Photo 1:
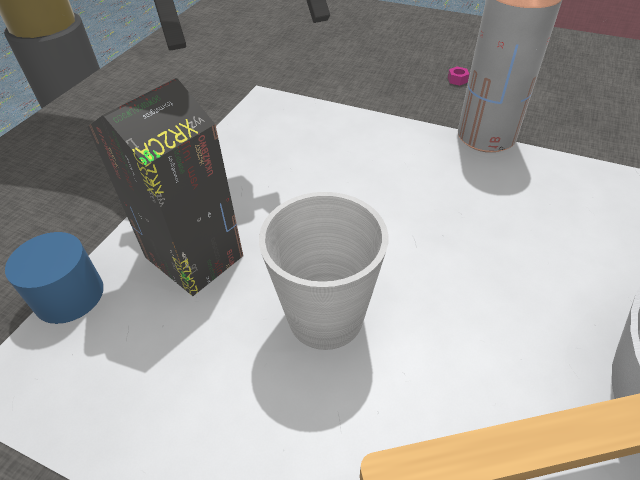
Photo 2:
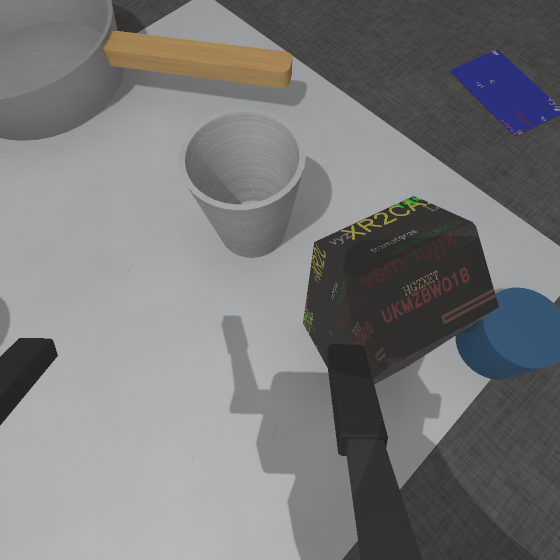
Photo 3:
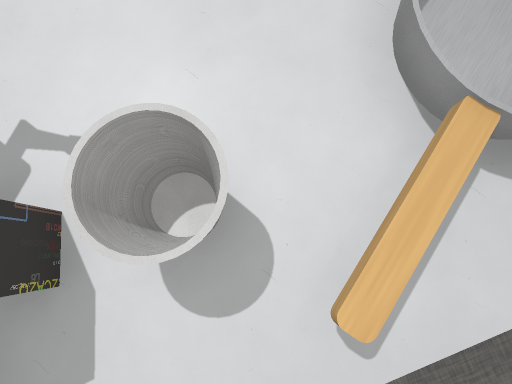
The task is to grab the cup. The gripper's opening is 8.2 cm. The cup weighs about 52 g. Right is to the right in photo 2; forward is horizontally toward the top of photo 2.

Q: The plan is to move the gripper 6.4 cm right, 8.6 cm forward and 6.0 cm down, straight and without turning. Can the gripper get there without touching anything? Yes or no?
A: No

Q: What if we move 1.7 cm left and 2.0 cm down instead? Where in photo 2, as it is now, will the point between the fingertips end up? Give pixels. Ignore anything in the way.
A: (154, 362)

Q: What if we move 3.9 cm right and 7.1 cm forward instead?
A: (313, 158)
